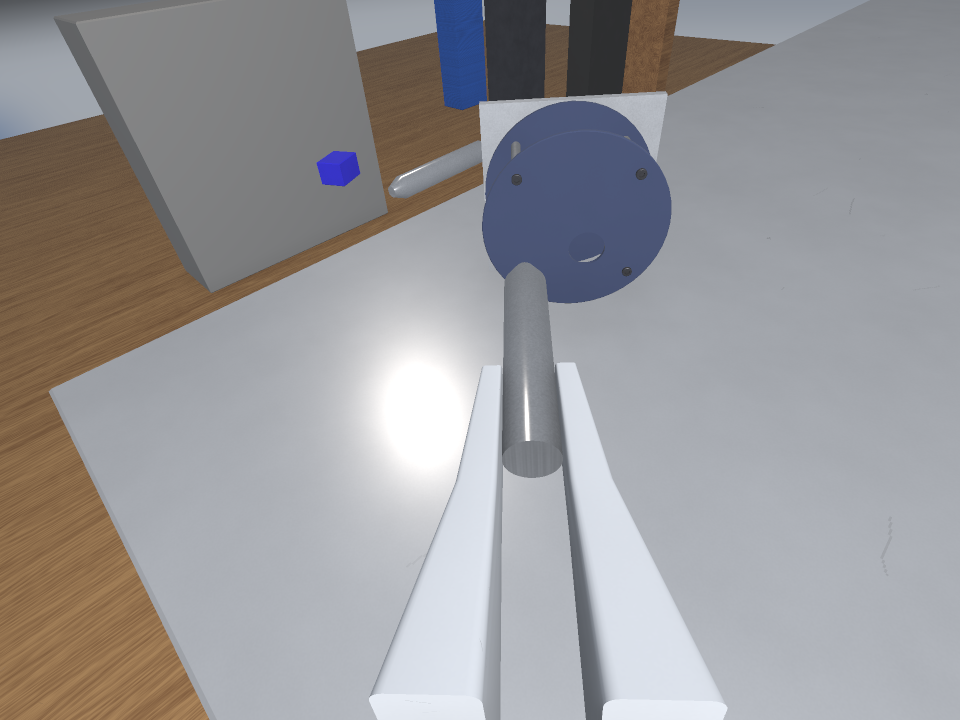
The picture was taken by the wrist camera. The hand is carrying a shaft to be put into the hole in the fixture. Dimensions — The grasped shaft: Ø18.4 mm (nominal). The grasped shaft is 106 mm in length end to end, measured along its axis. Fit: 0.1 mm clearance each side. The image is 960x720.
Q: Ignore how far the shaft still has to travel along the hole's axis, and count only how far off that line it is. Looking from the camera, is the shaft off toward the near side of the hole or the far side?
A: Near side

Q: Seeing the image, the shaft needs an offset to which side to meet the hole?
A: The right
